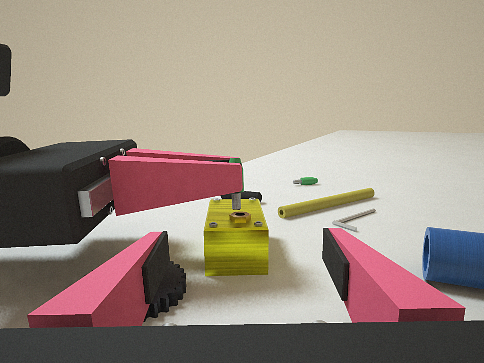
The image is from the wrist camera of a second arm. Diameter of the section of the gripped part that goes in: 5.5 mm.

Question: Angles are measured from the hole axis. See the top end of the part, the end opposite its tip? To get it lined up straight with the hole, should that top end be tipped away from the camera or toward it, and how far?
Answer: Toward the camera, 15 degrees.
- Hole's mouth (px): (240, 214)
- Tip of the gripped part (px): (236, 210)
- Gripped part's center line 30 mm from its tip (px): (235, 161)
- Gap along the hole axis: 3 mm
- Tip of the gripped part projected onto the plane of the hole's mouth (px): (236, 214)
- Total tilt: 15°
